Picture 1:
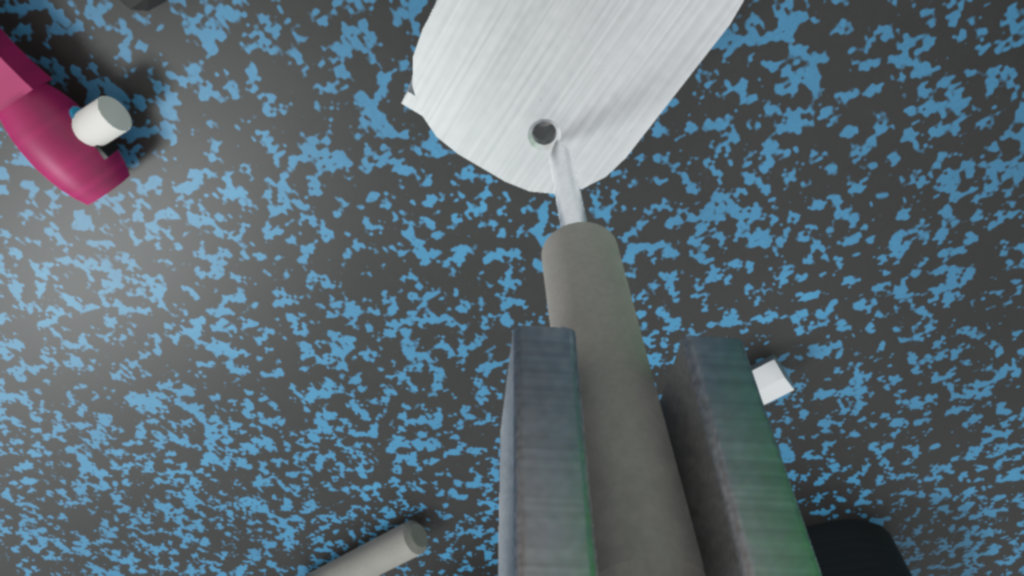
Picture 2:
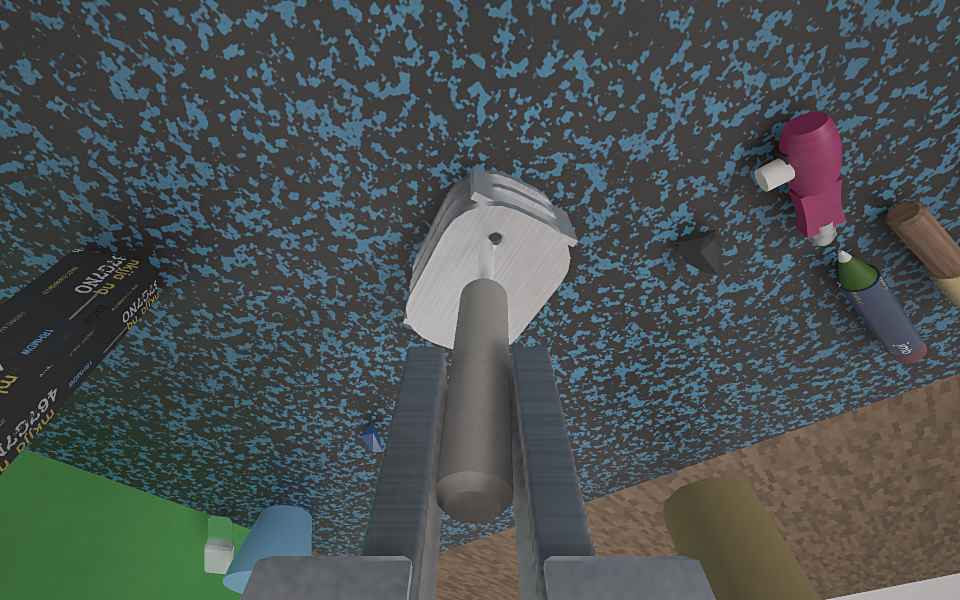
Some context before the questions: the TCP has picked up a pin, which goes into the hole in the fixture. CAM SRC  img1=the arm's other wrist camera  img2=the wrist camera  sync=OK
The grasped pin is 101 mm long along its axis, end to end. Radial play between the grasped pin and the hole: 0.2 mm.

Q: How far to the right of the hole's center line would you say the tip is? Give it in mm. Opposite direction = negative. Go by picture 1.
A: 3
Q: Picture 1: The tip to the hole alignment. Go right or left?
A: Left
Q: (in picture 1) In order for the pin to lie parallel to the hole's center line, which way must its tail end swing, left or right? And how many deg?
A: 3° left
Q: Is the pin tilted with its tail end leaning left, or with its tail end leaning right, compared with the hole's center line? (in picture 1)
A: Right
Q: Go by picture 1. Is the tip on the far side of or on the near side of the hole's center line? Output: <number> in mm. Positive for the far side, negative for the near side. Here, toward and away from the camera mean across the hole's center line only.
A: 2
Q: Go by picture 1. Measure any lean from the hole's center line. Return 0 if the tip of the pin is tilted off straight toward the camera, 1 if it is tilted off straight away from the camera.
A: 0
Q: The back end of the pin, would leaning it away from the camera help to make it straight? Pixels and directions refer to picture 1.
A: No
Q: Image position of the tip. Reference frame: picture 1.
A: [557, 140]
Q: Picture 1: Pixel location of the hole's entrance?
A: [544, 135]
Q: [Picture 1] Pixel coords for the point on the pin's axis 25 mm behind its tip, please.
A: [570, 205]
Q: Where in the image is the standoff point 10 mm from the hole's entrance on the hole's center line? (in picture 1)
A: [545, 153]
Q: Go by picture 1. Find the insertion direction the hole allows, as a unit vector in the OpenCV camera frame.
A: [0.01, -0.55, 0.83]
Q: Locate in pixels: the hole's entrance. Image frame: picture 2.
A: [495, 240]
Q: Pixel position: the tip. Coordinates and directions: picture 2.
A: [487, 238]
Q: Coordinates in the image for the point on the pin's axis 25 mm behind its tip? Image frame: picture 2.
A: [485, 272]
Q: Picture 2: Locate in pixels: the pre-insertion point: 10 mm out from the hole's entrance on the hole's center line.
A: [497, 255]
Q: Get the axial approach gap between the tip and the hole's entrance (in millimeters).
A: 0
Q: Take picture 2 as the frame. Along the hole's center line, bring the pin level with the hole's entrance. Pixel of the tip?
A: [487, 238]
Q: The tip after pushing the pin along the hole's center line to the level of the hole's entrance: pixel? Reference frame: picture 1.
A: [557, 140]
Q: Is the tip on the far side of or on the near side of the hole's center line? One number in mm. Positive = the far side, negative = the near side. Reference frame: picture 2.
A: -1
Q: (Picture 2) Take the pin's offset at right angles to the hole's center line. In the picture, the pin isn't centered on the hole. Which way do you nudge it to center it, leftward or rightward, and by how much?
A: Rightward, 3 mm
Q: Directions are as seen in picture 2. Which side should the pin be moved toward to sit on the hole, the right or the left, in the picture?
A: right
